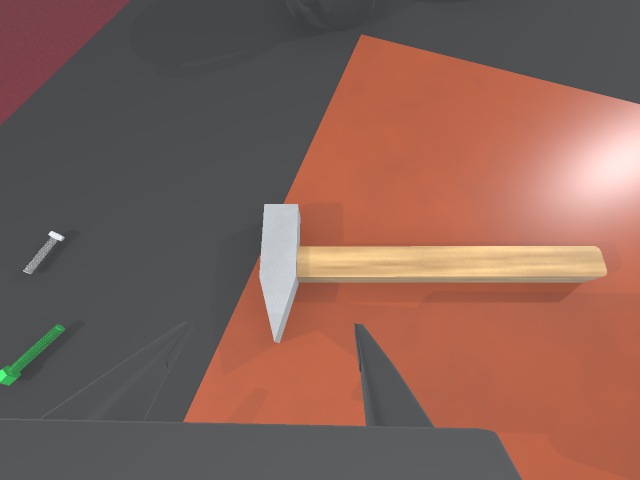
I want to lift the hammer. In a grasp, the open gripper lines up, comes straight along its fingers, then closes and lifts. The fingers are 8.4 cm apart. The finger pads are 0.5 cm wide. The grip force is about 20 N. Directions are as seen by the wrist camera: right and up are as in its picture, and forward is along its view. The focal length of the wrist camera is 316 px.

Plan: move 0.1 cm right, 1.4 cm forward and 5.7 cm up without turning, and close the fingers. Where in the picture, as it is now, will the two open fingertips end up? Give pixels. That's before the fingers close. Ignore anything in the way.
[204, 217] and [352, 218]

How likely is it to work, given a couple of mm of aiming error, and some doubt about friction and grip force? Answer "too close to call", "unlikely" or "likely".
unlikely
